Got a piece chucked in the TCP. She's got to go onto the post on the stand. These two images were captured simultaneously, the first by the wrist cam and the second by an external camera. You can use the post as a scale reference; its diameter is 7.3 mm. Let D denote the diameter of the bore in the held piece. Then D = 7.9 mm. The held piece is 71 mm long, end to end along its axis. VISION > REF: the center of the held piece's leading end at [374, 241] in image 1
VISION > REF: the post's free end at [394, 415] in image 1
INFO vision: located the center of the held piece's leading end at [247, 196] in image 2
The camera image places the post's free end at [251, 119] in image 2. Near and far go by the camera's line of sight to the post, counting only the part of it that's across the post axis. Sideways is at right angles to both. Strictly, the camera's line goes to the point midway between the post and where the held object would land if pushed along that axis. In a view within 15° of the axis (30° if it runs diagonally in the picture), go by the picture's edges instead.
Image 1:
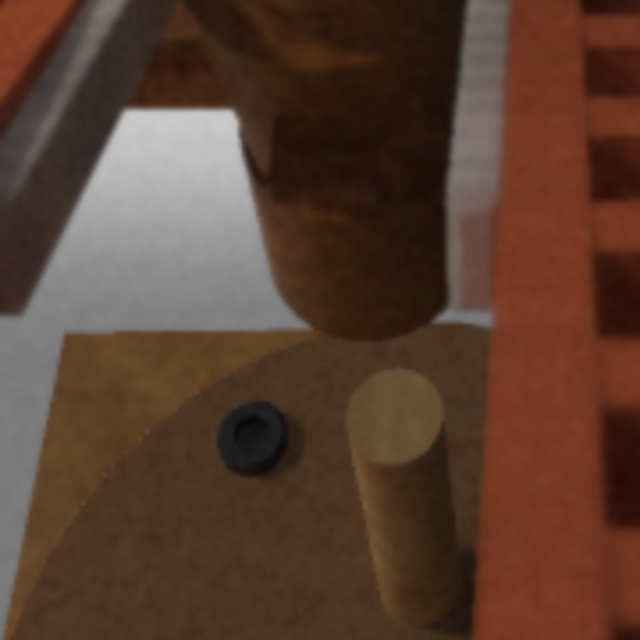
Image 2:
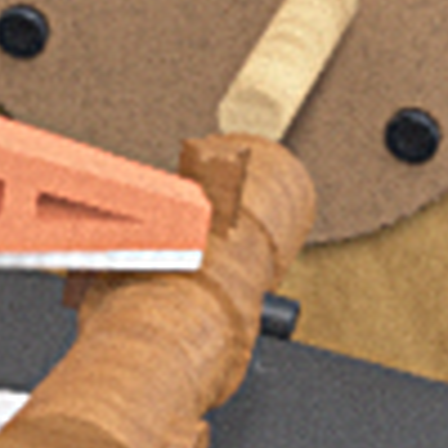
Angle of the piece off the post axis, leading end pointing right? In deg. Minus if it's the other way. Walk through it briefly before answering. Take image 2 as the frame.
Leading end at [247, 196]
50 mm back along its center line: [123, 405]
If it were straight, that would be at [123, 405]
The difference has a component of 0.0 px left
At about 10.36 px/mm, that's 0.0 / 10.36 = 0.0 mm
Its back end leans asin(0.0 / 50) = 0° that way
Answer: 0

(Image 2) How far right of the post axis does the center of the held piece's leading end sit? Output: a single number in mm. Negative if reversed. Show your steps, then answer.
Leading end at [247, 196], post at [251, 119]
Gap along the axis ≈ 18.8 mm
Pushed straight on, it lands at [289, 125]
Its miss has a component of 36.3 px right
Scale that way ≈ 9.36 px/mm
Offset = 36.3 / 9.36 = 3.9 mm
Answer: 3.9

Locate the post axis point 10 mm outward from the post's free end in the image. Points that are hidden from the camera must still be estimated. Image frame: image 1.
[385, 355]

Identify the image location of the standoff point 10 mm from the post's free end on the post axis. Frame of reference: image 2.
[228, 156]

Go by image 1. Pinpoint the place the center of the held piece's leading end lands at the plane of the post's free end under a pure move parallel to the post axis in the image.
[392, 361]
